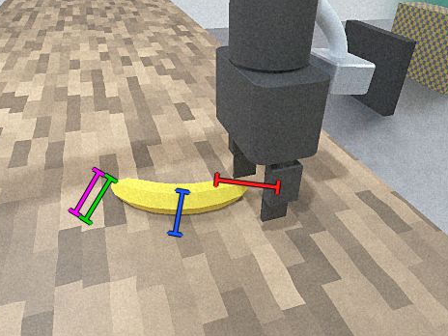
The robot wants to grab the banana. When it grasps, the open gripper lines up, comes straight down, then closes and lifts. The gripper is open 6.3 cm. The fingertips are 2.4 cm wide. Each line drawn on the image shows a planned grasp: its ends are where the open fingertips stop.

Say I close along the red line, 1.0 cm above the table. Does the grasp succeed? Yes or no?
No
